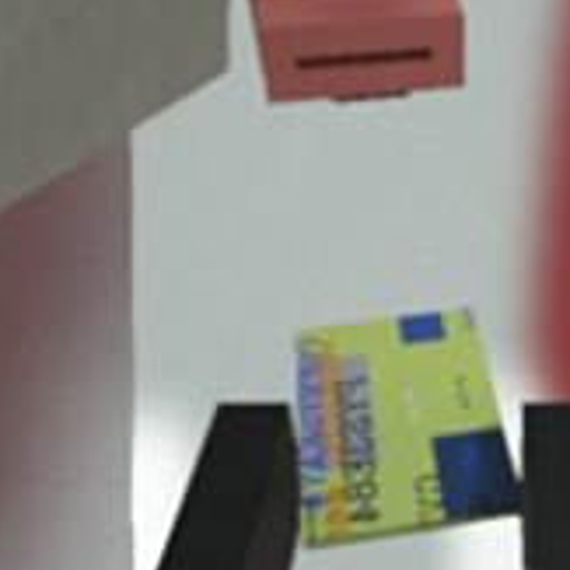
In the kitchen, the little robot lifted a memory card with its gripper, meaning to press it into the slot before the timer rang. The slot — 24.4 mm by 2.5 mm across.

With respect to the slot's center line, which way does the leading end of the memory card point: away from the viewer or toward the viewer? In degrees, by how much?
0°

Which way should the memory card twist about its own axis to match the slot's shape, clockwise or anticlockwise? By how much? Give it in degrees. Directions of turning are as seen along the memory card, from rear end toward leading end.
0°

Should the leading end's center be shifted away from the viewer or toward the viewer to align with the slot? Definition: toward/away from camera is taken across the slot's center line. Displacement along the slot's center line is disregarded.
toward

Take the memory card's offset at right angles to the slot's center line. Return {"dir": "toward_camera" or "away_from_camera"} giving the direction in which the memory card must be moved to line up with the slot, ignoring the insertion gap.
{"dir": "toward_camera"}

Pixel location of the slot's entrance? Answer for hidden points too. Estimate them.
[364, 59]

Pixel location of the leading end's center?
[385, 322]

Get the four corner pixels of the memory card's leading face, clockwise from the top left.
[295, 328], [472, 306], [472, 317], [297, 339]

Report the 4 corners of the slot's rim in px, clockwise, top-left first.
[295, 58], [431, 47], [432, 60], [297, 71]

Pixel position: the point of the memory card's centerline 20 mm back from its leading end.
[403, 439]

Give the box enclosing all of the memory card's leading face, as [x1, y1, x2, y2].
[295, 306, 472, 339]

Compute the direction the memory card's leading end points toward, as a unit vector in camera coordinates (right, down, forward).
[-0.18, -0.64, 0.75]

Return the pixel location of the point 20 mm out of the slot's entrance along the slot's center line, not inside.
[375, 115]

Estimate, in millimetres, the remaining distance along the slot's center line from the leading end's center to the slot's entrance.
56.1 mm

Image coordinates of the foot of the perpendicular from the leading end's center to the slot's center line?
[401, 255]

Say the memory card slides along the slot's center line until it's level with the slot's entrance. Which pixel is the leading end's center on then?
[355, 117]
